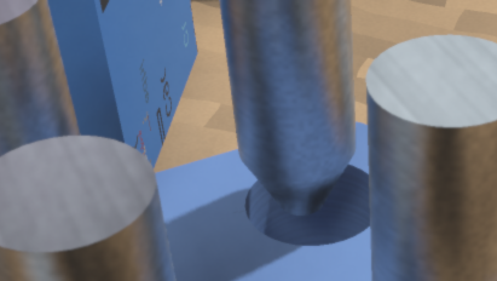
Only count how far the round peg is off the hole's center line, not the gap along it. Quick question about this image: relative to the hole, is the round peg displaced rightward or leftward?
It's displaced leftward.

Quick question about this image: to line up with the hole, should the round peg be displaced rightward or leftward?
It should be displaced rightward.
